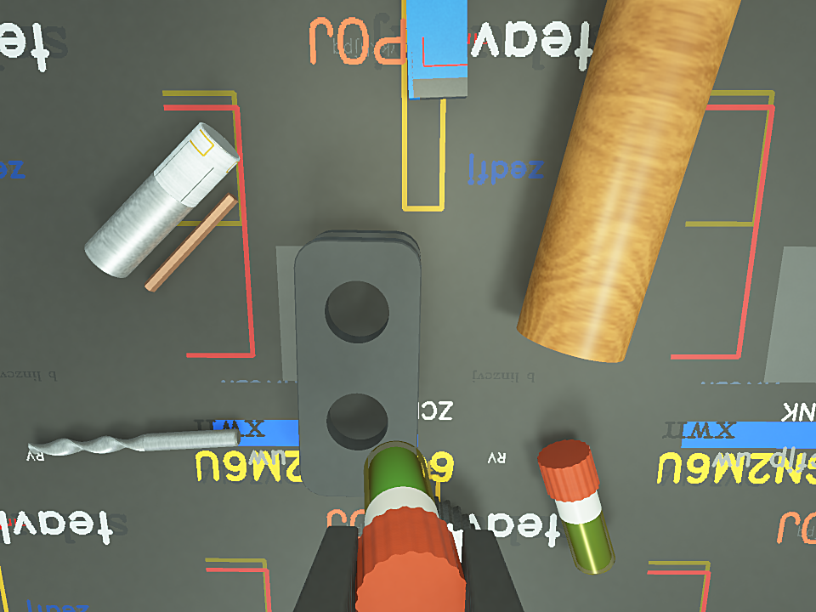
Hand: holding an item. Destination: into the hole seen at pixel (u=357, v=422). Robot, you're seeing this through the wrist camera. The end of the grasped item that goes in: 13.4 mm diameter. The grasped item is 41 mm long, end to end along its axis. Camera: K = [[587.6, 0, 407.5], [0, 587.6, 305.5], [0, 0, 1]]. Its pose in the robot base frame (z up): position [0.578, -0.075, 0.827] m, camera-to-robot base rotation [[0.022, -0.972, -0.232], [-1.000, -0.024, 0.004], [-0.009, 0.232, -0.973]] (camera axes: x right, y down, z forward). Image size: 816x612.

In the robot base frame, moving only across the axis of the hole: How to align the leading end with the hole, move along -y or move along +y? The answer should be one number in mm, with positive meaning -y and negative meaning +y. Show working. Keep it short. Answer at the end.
Move right ≈ -10.6 mm, along [-0.12, -0.99, 0.00]
Move to the far side ≈ 8.7 mm, along [-0.99, 0.12, 0.00]
y: -10.6 × -0.99 + 8.7 × 0.12 = 11.5 mm
Answer: -11.5
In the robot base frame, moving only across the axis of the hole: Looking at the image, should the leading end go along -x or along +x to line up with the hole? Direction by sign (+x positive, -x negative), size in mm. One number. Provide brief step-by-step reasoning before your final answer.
Move right ≈ -10.6 mm, along [-0.12, -0.99, 0.00]
Move to the far side ≈ 8.7 mm, along [-0.99, 0.12, 0.00]
x: -10.6 × -0.12 + 8.7 × -0.99 = -7.3 mm
Answer: -7.3
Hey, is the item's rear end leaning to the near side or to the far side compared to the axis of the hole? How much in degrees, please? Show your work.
If it were straight, the item would be seen about 29° from end-on
It's seen about 28° from end-on
Its rear end leans 29 - 28 = 1° to the near side, so its leading end points to the far side
Answer: 1° to the near side
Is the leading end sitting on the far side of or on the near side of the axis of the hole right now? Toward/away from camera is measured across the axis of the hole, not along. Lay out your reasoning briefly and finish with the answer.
Leading end at [394, 467], hole at [357, 422]
Gap along the axis ≈ 38.3 mm
Pushed straight in, it lands at [398, 398]
Its miss has a component of 28.8 px to the near side
Scale that way ≈ 3.32 px/mm
Offset = 28.8 / 3.32 = 8.7 mm
Answer: near side
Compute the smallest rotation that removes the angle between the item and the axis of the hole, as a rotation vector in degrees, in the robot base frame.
[-5, -1, 0]
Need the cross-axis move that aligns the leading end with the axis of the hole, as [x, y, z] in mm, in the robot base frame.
[-7.3, 11.6, 0.0]
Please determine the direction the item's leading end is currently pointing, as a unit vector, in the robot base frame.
[-0.02, 0.09, -1.00]
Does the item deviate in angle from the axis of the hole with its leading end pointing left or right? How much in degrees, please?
5° left
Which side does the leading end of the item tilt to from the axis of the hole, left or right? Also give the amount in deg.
5° left
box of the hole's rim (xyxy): [326, 393, 387, 450]
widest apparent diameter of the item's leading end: 56 px
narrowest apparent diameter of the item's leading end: 51 px
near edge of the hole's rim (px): [361, 393]
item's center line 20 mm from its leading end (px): [401, 520]
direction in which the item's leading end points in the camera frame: [-0.09, -0.21, 0.97]
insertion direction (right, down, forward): [0.01, -0.23, 0.97]
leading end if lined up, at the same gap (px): [341, 496]
